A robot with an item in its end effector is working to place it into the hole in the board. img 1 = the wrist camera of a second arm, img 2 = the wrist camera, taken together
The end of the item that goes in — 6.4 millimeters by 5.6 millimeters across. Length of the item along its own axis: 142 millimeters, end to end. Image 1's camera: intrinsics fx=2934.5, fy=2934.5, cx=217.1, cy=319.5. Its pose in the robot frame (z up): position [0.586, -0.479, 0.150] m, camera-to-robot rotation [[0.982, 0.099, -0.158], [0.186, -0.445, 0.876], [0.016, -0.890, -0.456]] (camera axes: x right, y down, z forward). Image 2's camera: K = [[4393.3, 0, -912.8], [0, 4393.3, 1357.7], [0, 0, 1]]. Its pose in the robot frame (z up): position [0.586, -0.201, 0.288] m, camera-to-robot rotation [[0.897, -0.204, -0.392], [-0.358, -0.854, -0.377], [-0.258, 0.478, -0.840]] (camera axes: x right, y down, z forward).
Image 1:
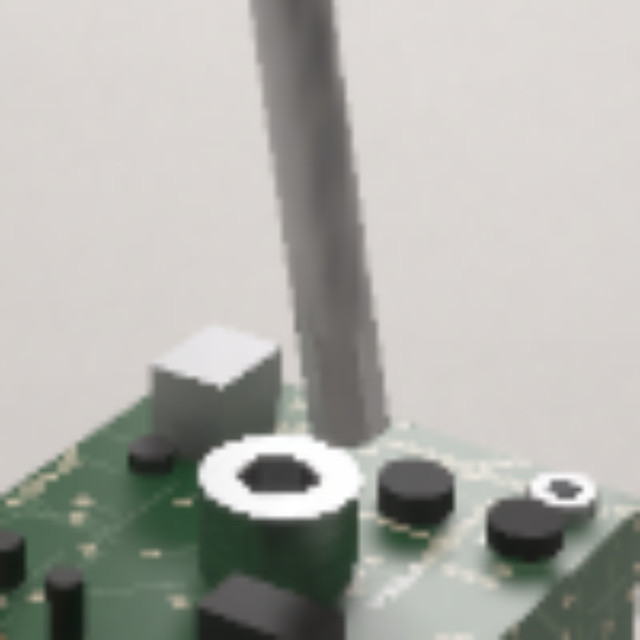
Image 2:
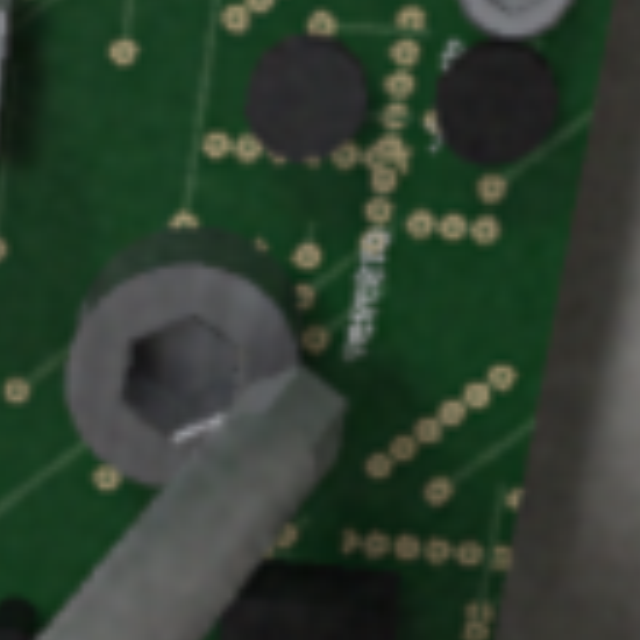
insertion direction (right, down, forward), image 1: [-0.02, 0.89, 0.46]
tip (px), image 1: (350, 435)
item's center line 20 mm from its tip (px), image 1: (319, 202)
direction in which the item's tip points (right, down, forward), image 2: [0.43, -0.45, 0.78]
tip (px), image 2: (294, 419)
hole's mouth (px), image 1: (279, 475)
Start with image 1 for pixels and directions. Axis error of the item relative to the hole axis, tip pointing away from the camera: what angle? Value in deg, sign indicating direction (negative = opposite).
-5
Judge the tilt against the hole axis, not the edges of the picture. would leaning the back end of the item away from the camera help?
no
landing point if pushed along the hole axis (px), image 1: (348, 499)
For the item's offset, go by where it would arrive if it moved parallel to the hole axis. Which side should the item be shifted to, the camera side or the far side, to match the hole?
The far side, 3.4 mm.
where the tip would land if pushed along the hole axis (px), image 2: (297, 388)
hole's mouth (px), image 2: (181, 377)
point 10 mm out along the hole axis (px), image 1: (283, 368)
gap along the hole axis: 6.0 mm
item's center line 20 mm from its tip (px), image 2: (213, 523)
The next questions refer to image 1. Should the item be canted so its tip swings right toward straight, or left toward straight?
Left
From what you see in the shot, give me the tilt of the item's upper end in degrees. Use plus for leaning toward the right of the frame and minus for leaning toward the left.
-9°
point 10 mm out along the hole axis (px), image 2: (173, 429)
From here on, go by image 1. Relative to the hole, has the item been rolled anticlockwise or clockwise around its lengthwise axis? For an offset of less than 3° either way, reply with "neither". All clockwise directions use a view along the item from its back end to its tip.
neither
